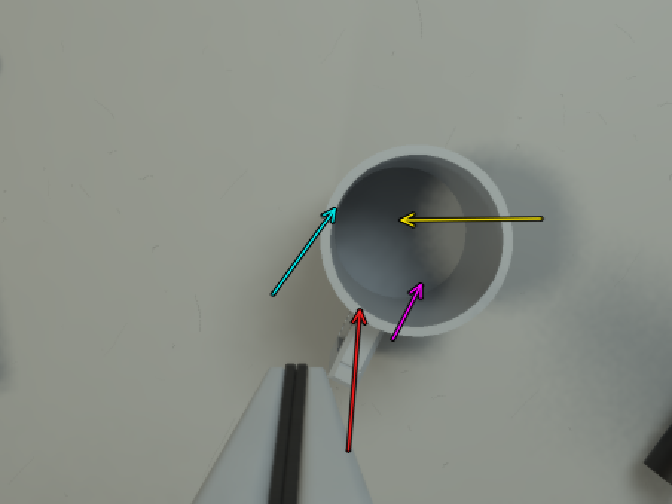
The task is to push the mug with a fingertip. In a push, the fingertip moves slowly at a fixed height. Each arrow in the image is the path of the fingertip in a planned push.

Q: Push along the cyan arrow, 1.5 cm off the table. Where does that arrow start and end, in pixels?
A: From (272, 294) to (334, 209)

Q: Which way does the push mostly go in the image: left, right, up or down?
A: up

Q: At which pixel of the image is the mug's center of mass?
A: (399, 248)

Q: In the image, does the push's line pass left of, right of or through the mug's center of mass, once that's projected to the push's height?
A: Left of it

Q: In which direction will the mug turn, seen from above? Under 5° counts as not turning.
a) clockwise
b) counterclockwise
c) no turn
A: a
